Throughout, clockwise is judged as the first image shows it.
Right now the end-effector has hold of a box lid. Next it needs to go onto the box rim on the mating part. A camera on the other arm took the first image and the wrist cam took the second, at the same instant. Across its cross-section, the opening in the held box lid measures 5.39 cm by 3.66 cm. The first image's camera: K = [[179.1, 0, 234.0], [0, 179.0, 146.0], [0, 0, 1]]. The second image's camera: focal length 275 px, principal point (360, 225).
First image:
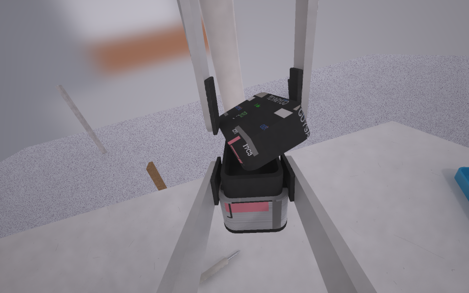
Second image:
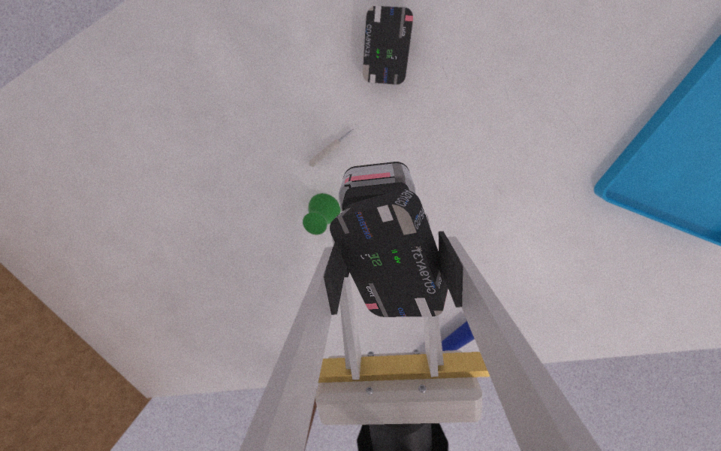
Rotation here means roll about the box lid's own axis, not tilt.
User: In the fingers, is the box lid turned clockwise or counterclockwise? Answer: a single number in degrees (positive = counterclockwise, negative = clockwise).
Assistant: 17
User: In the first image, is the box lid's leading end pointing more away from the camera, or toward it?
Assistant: away
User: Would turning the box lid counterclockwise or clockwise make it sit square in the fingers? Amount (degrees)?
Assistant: clockwise, 17°
